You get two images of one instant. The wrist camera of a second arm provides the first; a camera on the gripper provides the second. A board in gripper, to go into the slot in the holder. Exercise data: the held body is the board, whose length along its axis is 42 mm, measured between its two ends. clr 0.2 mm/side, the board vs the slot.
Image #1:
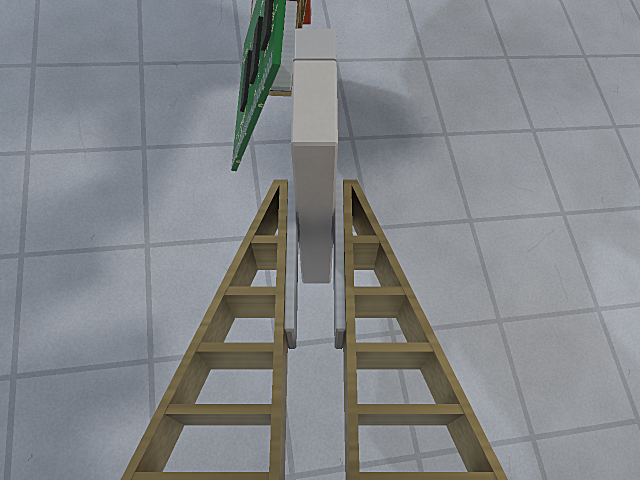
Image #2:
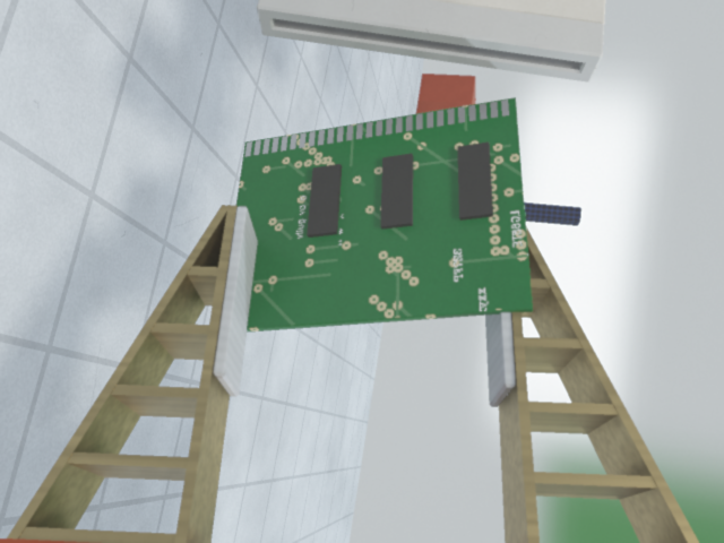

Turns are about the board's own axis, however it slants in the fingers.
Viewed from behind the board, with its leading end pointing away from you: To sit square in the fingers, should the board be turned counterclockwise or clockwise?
Clockwise
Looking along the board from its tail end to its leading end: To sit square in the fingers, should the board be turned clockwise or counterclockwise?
Clockwise
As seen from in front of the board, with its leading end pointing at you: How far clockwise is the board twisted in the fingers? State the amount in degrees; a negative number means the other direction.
+17
